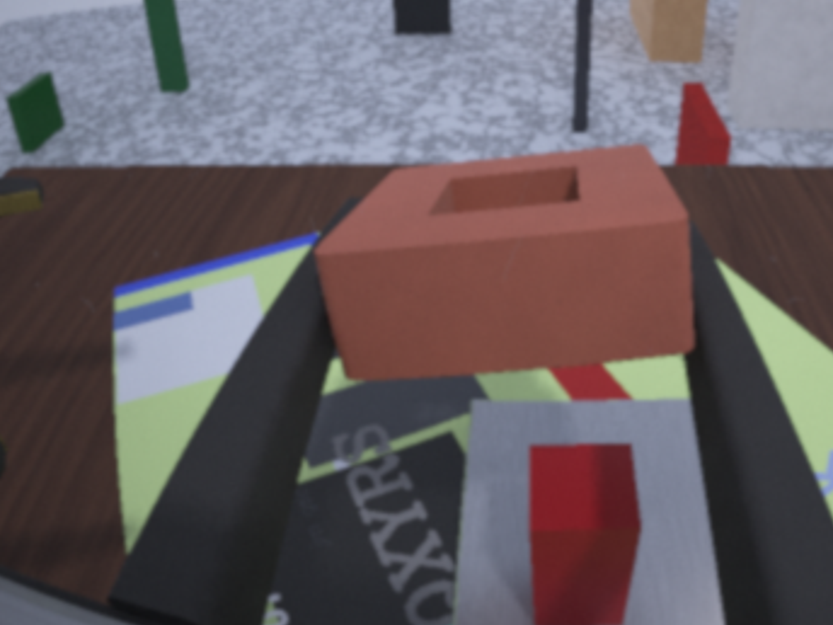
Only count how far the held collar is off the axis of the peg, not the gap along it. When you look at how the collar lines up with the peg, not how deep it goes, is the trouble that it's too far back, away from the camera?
Yes
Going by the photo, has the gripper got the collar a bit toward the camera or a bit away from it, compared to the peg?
A bit away from the camera, 12.4 mm.
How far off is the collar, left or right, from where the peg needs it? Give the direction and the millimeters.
12.7 mm left
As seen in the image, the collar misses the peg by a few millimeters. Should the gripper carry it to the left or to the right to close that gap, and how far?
To the right, 12.7 mm
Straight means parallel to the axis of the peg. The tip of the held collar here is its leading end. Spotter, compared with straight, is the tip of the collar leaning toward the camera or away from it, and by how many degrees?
Toward the camera, 16°
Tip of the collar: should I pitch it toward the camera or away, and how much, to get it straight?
Away, 16°
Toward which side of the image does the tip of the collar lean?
Right
